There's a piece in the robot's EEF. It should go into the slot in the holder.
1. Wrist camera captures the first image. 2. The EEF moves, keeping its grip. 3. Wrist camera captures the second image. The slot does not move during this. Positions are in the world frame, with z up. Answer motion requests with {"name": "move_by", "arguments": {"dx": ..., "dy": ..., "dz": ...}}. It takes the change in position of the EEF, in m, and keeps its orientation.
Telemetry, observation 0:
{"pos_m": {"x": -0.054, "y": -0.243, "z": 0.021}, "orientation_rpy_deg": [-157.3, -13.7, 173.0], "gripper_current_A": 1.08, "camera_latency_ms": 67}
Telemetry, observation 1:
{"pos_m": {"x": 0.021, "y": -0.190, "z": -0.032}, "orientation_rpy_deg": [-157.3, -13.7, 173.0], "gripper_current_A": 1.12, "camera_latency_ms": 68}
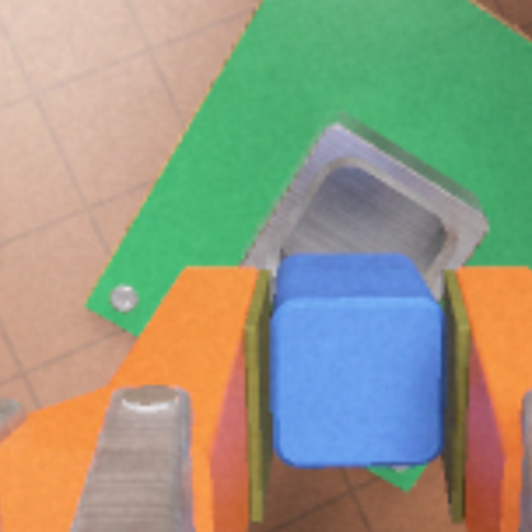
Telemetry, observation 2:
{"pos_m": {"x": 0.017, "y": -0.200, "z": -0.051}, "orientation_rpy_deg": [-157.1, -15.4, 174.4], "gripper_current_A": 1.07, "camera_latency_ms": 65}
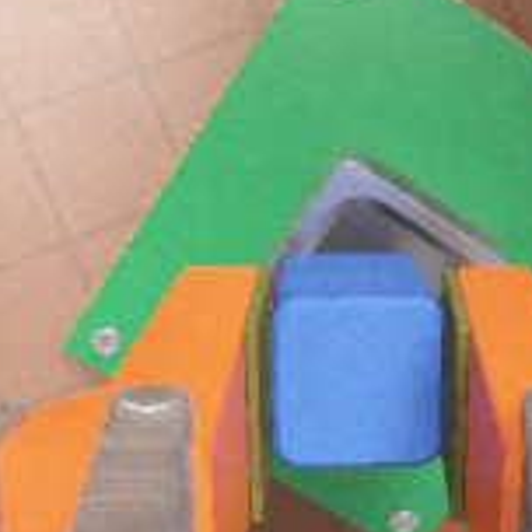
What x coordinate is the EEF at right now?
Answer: 0.017 m
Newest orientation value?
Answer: [-157.1, -15.4, 174.4]
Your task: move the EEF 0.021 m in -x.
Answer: {"name": "move_by", "arguments": {"dx": -0.021, "dy": 0.000, "dz": 0.000}}
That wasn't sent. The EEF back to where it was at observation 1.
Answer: {"name": "move_by", "arguments": {"dx": 0.004, "dy": 0.010, "dz": 0.019}}
